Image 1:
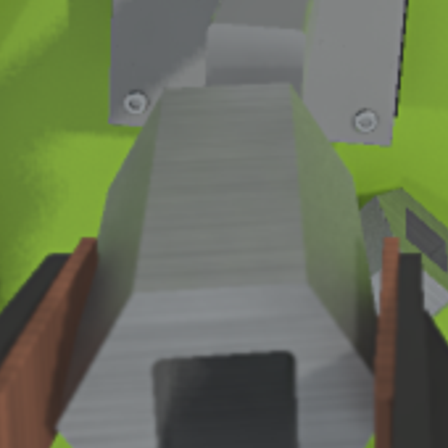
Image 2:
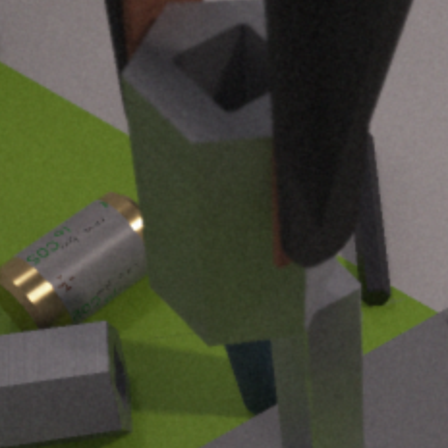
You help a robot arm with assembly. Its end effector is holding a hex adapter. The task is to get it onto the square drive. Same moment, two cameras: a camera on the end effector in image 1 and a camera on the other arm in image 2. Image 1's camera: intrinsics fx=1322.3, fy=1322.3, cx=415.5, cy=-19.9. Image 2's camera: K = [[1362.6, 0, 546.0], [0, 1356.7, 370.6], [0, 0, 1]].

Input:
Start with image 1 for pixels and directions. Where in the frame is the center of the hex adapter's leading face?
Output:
[231, 182]

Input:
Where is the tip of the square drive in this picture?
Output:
[254, 72]

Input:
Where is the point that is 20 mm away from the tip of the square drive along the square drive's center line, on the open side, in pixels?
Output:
[236, 133]

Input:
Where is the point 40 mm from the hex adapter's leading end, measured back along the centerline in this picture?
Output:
[227, 361]

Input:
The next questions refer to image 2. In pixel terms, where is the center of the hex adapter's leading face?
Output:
[244, 276]

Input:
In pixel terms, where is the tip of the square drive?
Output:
[312, 280]

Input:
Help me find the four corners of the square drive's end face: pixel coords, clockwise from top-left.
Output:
[261, 274], [321, 244], [363, 286], [302, 318]

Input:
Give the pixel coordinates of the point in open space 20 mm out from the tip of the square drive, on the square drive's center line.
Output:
[307, 199]

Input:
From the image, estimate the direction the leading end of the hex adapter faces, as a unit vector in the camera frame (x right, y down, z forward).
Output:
[-0.16, 0.54, 0.82]

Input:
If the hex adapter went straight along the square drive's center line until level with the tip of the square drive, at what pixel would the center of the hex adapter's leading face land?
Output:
[248, 306]

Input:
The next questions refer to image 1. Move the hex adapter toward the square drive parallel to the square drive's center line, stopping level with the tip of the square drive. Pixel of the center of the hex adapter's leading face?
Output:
[238, 157]

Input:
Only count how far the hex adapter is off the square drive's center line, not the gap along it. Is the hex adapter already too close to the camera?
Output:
No

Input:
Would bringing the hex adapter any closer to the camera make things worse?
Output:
No

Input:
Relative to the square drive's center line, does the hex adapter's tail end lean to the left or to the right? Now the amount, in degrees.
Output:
right, 6°

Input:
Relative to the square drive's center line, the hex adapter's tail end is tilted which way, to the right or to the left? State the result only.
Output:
right

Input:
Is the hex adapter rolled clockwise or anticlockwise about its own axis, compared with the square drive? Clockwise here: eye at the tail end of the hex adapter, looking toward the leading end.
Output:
anticlockwise

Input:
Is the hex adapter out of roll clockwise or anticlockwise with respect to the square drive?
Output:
anticlockwise

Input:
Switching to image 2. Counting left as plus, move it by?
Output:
-11.3 mm
